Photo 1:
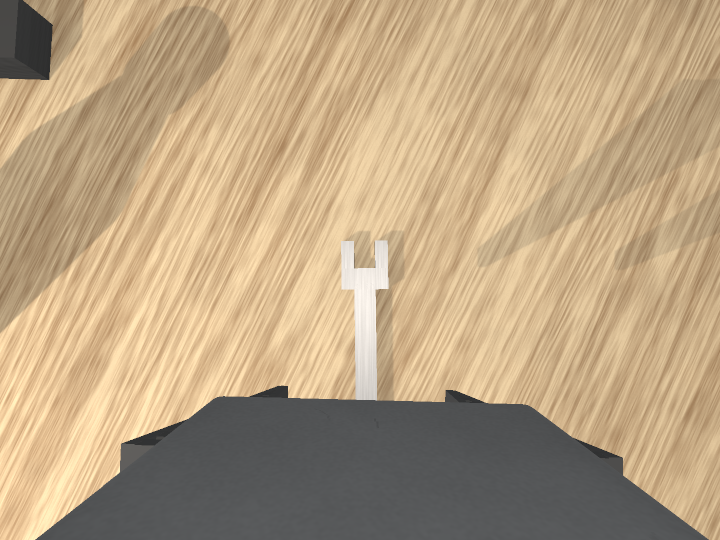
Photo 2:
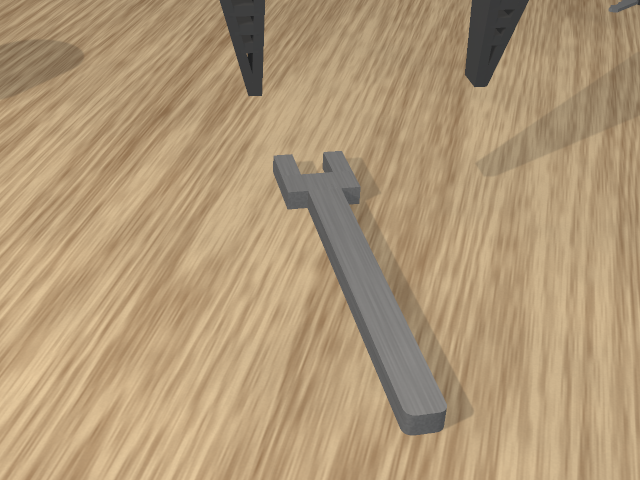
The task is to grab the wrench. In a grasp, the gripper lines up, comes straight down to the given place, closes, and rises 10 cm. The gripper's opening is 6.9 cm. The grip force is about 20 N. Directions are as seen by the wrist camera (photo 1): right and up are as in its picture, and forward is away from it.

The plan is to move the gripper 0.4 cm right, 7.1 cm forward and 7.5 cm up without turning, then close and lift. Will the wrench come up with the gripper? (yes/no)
yes

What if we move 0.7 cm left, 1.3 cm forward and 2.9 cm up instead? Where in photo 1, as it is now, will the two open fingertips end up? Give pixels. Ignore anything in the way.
(279, 327) and (424, 330)

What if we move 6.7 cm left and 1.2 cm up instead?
(135, 369) and (292, 373)

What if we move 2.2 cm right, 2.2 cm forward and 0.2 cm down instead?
(340, 384) and (478, 388)

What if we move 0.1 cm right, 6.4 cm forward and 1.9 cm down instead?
(310, 391) and (422, 394)

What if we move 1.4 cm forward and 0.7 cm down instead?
(293, 400) and (438, 404)

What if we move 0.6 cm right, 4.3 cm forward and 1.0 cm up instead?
(314, 352) and (437, 355)
